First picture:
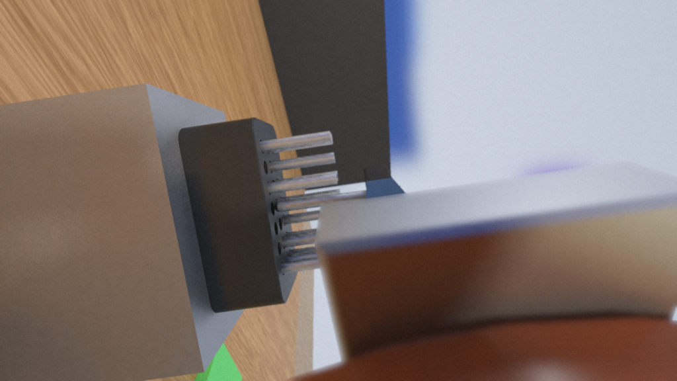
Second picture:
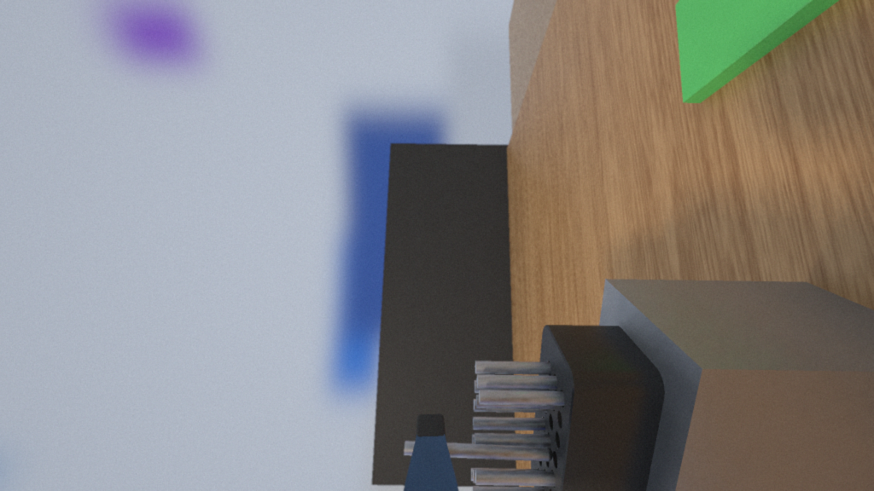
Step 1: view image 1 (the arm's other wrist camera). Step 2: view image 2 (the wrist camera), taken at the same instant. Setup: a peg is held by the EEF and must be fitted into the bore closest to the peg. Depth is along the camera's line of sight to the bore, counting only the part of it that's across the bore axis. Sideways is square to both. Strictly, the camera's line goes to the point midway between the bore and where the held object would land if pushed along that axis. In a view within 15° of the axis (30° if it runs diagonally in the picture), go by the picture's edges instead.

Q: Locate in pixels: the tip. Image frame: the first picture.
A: (274, 207)

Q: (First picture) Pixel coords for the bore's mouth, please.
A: (272, 208)

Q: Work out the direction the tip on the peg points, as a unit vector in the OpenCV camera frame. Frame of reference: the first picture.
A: [-0.99, 0.13, -0.01]

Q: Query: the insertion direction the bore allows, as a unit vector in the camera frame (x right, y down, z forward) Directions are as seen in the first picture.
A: [-0.99, 0.14, 0.01]

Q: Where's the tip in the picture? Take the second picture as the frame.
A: (552, 454)

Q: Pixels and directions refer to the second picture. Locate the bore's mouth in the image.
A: (555, 459)

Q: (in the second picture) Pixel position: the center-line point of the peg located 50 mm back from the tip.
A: (431, 449)

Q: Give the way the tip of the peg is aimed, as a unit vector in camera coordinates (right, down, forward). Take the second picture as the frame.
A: [1.00, 0.04, -0.01]

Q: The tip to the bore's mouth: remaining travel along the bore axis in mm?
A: 0.2 mm

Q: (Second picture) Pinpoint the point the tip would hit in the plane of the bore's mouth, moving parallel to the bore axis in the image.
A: (553, 454)

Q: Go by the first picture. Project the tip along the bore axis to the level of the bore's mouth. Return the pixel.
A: (274, 207)

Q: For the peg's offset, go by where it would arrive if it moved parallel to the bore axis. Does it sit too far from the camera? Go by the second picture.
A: Yes.

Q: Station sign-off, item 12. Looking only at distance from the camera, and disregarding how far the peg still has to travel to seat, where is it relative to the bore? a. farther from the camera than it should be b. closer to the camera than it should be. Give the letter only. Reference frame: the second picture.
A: a

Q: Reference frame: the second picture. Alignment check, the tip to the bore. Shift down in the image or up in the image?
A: down

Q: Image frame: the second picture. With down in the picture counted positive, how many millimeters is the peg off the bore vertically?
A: -1.8 mm

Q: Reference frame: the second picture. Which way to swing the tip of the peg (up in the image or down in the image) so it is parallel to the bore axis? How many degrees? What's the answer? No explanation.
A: up, 1°

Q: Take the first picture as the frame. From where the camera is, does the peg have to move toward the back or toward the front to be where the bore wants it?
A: front

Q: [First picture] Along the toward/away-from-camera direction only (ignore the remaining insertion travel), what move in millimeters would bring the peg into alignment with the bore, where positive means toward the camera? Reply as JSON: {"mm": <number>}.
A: {"mm": 2.6}
